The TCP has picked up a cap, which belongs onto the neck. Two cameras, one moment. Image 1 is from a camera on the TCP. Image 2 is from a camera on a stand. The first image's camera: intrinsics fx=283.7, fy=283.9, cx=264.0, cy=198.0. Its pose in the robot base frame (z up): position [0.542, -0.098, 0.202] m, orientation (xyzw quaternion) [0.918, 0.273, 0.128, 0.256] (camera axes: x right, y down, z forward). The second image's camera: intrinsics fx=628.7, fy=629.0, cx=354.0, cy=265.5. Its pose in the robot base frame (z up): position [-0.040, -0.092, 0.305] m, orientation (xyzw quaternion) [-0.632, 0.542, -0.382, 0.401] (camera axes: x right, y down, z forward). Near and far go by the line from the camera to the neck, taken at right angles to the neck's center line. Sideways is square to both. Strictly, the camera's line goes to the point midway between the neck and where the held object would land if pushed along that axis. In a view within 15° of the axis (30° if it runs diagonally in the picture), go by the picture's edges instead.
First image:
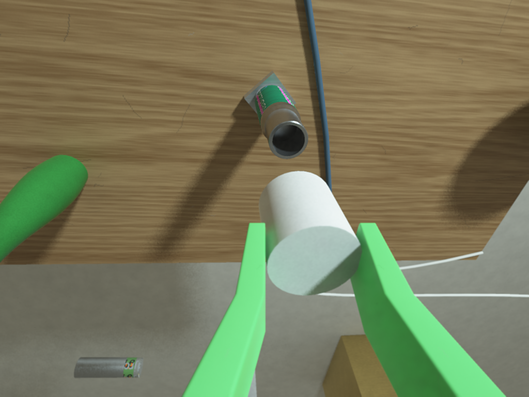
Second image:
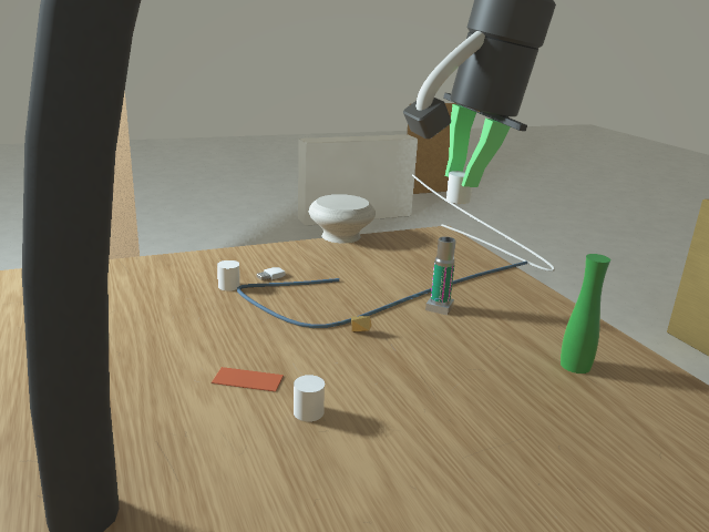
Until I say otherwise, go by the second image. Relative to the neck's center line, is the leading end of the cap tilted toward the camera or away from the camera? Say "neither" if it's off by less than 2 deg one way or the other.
neither
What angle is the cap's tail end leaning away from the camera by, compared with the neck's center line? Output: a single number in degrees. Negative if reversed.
0
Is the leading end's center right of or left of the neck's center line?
right
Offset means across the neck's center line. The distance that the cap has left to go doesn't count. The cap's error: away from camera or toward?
Toward the camera.
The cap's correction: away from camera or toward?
Away from the camera.
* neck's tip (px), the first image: [288, 141]
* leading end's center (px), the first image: [294, 203]
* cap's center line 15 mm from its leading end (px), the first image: [304, 231]
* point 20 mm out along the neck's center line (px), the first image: [297, 159]
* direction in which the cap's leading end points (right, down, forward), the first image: [-0.10, -0.54, 0.84]
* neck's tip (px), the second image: [447, 239]
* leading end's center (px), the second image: [458, 200]
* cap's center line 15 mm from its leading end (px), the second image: [459, 186]
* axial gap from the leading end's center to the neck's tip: 43.6 mm
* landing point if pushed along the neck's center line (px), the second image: [453, 240]
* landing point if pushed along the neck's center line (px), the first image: [277, 150]
